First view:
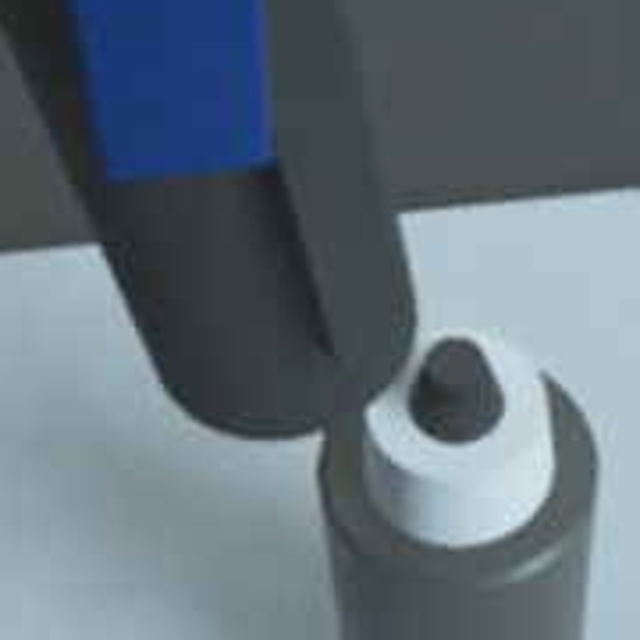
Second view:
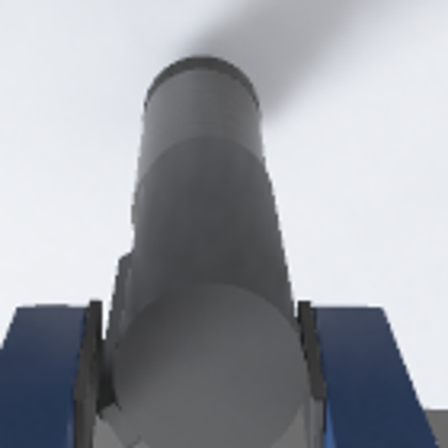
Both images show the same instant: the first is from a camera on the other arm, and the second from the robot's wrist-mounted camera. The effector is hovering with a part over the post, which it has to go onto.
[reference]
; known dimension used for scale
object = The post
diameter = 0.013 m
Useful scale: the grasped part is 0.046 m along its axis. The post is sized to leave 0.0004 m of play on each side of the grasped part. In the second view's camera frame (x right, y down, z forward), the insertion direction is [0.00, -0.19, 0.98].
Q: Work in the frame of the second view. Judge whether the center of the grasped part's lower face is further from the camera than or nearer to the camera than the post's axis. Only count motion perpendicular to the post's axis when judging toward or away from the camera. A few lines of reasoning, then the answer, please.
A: The second view: leading end at (207, 200), post at (201, 257)
The first view: leading end at (285, 326), post at (455, 360)
Let g be the gap along the axis, d the offset away from the second view's camera, and s the offset to the right in the second view
s ≈ 0.7 mm
In the second view it looks -6.7 mm out along the axis: 0.44 g + 0.9 d = -6.7
In the first view it looks -10.2 mm across the axis (right is positive): 0.99 d - 0.15 s = -10.2
Solving: g = 5.6 mm, d = -10.2 mm
Final answer: Nearer
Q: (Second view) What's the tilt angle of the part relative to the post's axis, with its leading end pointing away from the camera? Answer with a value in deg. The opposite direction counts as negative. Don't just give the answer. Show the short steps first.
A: If it were straight, the part would be seen about 24° from end-on
It's seen about 18° from end-on
Its rear end leans 24 - 18 = 6° nearer to the camera, so its leading end points further from the camera
Final answer: 6
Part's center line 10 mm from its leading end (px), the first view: (253, 229)
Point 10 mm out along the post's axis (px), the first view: (452, 268)
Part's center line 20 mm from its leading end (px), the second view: (208, 262)
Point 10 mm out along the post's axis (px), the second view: (201, 296)
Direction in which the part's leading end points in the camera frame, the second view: [0.00, -0.10, 0.99]
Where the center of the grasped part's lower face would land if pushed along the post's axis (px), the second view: (206, 182)
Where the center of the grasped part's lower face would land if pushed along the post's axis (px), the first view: (292, 376)
